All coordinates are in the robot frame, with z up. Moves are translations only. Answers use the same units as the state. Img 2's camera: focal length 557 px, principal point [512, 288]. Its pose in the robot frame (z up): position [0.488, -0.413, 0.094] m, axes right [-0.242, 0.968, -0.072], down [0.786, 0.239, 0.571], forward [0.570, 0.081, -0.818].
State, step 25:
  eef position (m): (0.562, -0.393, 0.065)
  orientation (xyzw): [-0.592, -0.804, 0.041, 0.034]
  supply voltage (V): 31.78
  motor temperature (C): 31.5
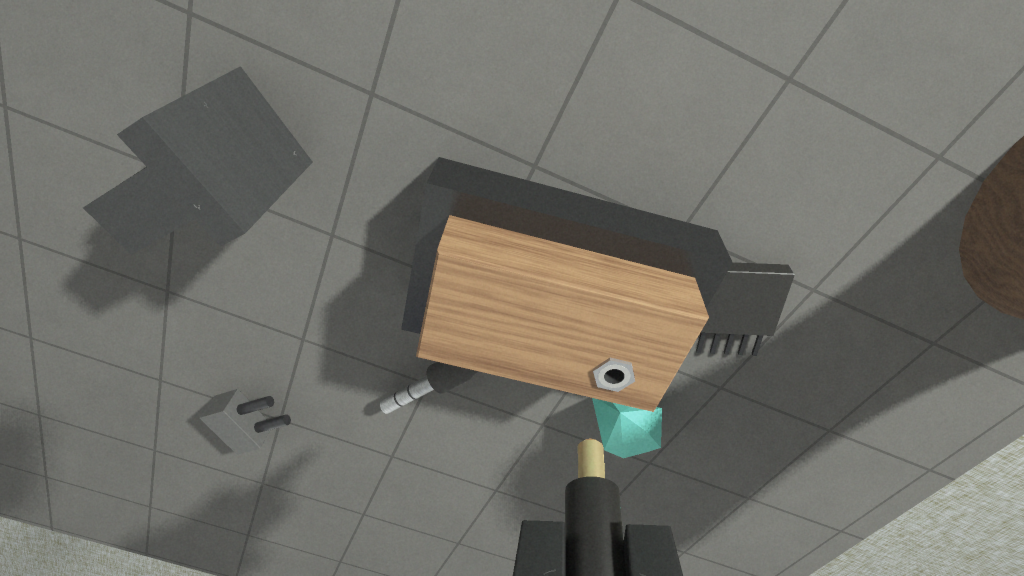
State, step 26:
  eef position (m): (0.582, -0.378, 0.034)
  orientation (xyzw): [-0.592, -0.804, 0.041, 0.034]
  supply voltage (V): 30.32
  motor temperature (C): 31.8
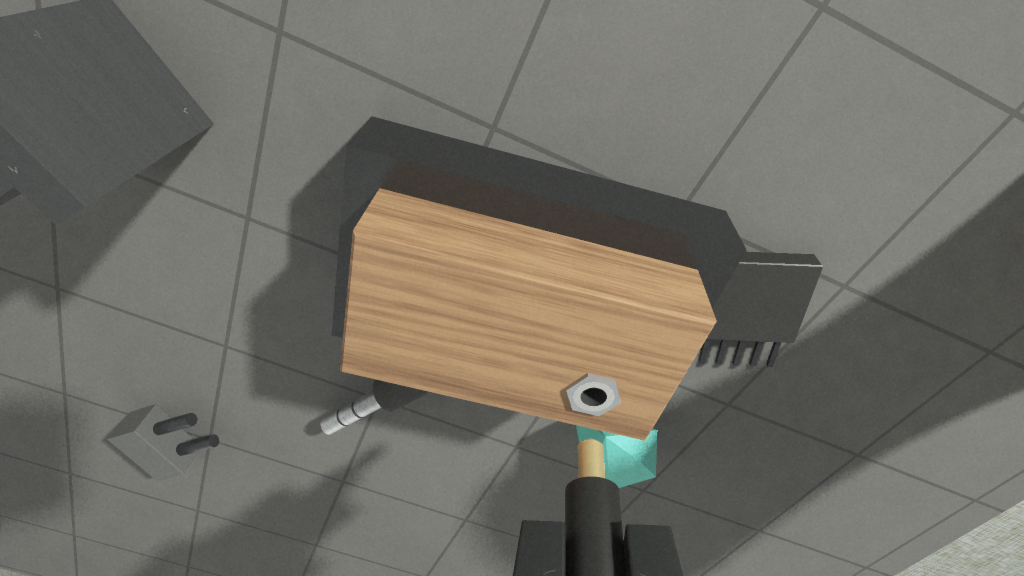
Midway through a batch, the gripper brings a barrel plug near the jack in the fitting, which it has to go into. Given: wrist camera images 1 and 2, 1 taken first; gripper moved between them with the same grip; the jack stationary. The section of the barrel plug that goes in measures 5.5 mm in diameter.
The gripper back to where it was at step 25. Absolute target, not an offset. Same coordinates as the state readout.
(0.562, -0.393, 0.065)
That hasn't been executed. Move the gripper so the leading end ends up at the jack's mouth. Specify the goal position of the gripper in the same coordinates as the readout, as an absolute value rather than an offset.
(0.579, -0.378, 0.023)
